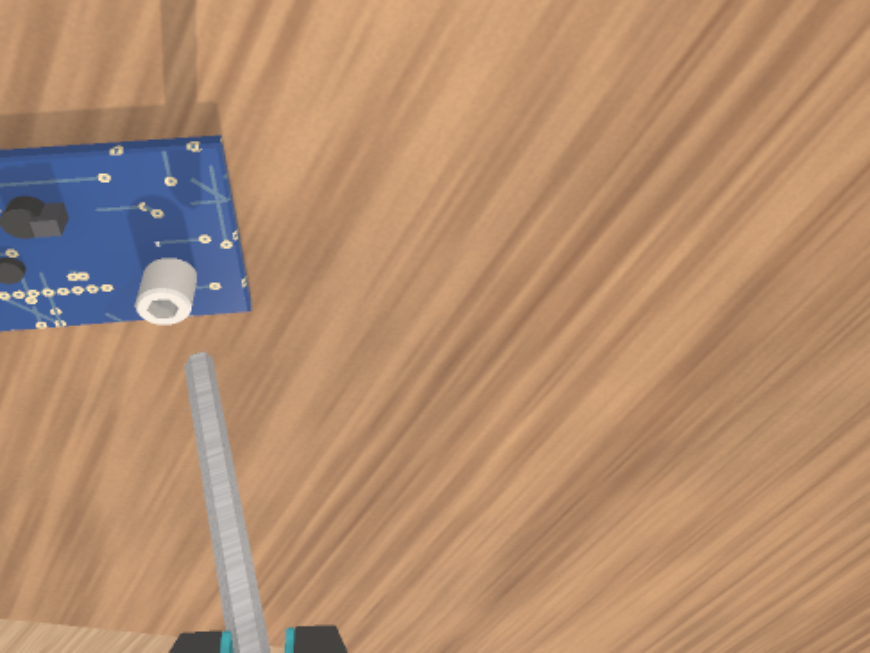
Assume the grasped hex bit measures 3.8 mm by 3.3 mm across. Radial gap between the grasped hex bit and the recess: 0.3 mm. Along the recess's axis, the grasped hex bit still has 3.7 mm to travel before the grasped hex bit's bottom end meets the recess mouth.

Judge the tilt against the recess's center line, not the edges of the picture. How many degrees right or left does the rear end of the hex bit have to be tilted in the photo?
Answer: 16° left.
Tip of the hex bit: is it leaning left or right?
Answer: Left.
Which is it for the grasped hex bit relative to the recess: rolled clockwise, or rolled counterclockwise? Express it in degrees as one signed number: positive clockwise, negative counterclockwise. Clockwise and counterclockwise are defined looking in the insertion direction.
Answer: 4
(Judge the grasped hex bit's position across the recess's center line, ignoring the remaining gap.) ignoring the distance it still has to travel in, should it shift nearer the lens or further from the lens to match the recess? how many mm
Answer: nearer the lens, 4.8 mm
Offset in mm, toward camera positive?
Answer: -4.8 mm
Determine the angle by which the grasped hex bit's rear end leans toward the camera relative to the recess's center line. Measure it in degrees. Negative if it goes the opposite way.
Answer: 6
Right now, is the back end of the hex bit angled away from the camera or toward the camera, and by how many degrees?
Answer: Toward the camera, 6 degrees
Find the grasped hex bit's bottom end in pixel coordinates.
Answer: (198, 360)
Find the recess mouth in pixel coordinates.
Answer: (162, 309)
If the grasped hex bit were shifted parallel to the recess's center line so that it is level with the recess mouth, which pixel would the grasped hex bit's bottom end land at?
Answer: (202, 336)
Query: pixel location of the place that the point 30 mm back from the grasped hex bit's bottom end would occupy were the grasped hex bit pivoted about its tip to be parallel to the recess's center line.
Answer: (151, 629)
